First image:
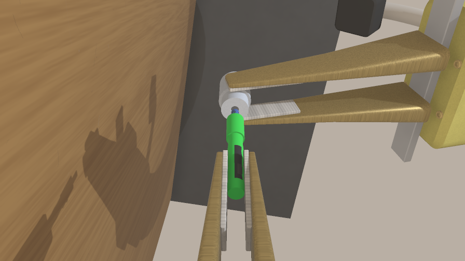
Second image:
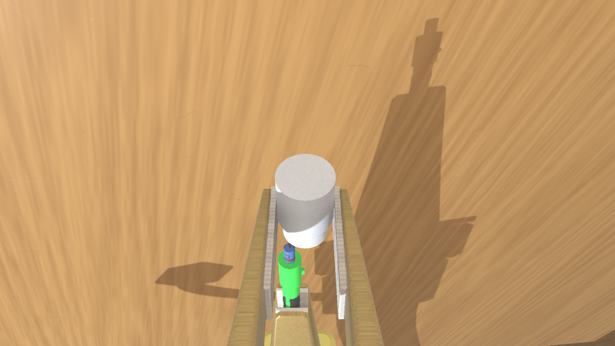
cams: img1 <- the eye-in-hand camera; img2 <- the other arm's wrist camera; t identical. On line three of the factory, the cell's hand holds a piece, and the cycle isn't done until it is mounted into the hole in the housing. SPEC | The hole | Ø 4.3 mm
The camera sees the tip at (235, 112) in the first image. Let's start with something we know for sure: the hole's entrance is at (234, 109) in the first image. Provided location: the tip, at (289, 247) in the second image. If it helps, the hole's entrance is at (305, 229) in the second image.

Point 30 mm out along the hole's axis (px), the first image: (234, 142)
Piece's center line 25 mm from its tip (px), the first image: (235, 141)
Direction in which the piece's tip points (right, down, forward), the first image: [0.00, -0.59, 0.81]
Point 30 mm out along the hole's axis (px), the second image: (305, 273)
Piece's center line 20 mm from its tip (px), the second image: (290, 275)
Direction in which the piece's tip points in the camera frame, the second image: [0.00, -0.65, -0.76]
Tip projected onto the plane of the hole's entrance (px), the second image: (288, 229)
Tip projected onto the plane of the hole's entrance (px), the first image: (235, 100)
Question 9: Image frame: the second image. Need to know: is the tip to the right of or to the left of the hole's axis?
Left
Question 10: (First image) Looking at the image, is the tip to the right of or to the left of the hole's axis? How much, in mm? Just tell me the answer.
0.1 mm right
